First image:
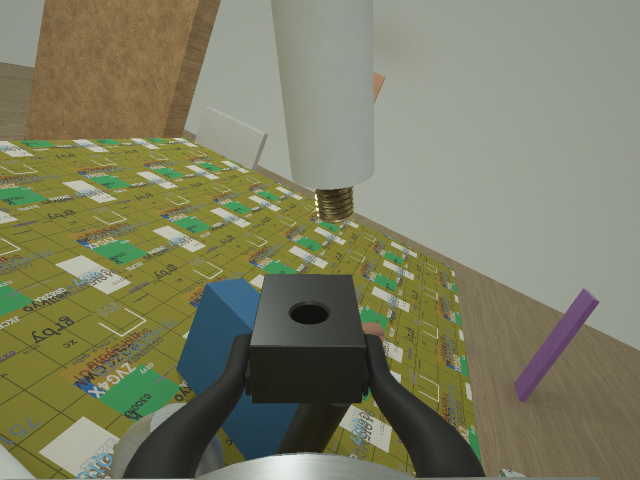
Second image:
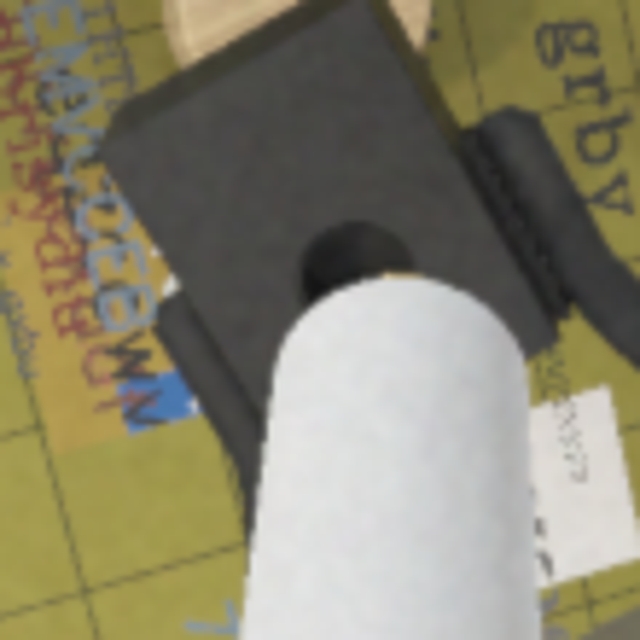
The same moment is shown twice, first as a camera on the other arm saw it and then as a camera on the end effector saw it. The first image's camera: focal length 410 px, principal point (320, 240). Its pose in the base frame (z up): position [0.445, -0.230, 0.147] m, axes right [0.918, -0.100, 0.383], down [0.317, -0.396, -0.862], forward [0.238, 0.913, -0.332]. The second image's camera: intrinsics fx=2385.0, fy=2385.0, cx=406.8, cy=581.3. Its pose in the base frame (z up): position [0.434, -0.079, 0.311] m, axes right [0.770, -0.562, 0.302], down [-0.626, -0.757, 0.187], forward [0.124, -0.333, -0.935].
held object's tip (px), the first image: (335, 214)
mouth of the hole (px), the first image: (309, 312)
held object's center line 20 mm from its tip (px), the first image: (330, 140)
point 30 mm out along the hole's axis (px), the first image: (310, 212)
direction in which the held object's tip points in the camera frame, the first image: [0.08, 0.85, 0.52]
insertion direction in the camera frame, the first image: [-0.02, 0.92, 0.40]
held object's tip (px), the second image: (403, 323)
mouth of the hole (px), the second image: (356, 282)
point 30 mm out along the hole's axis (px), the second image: (349, 384)
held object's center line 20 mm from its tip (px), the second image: (399, 443)
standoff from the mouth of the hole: 29 mm
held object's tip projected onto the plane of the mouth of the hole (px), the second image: (404, 231)
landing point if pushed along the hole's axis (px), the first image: (331, 308)
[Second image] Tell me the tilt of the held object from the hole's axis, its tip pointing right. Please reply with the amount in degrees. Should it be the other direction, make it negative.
1
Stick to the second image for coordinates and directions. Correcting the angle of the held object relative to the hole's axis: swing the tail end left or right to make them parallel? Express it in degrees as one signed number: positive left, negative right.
-1
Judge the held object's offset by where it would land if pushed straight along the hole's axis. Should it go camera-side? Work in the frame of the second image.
No.
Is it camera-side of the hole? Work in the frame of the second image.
Yes.
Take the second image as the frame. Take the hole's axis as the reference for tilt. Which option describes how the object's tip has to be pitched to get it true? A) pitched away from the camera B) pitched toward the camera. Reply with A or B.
A
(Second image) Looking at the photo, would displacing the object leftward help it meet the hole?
Yes
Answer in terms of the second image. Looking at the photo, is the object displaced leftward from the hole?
No
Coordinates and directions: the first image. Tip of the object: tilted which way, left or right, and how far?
5° to the right
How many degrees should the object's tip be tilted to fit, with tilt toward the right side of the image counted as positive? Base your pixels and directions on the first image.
-5°
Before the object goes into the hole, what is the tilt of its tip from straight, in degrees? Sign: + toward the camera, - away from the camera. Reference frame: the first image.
-8°
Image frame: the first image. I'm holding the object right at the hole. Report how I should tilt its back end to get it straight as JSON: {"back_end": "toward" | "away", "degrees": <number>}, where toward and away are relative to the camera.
{"back_end": "away", "degrees": 8}
